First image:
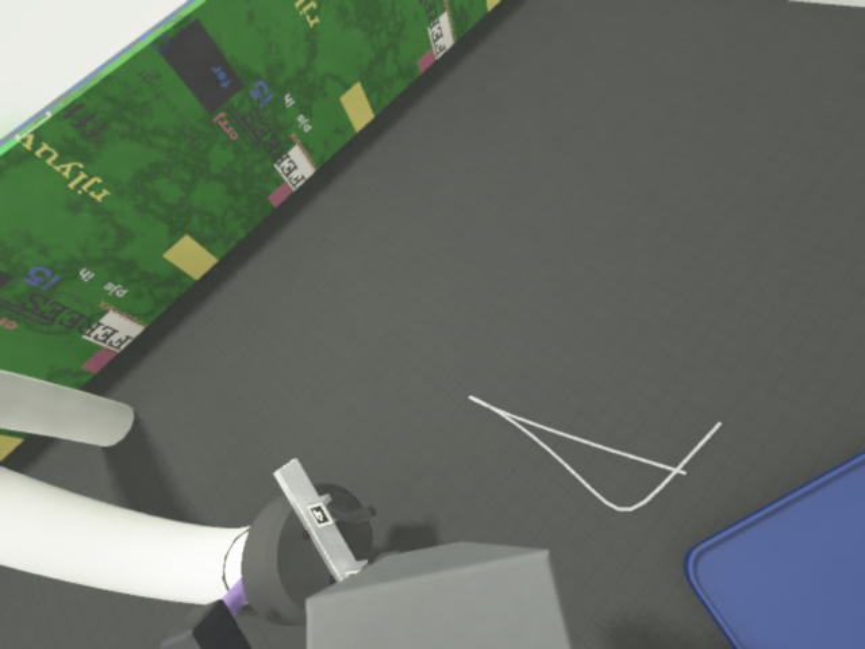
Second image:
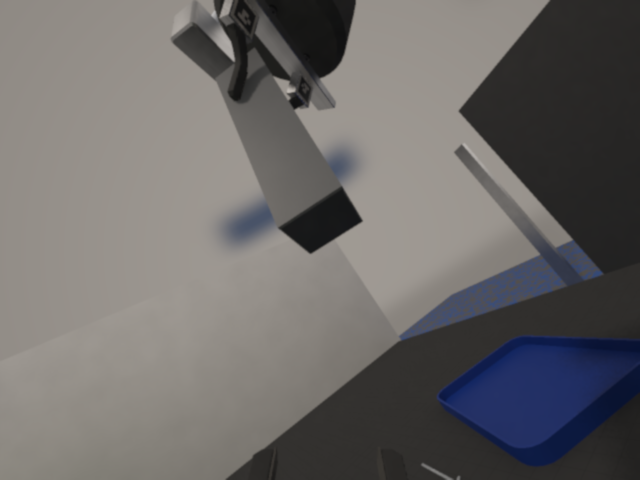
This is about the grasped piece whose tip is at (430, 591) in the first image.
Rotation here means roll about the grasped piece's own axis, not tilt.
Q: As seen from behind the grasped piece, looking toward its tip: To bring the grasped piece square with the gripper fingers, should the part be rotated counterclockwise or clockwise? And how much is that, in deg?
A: 10 degrees clockwise
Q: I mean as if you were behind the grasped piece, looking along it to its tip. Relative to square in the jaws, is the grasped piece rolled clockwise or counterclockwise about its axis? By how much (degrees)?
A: 10 degrees counterclockwise
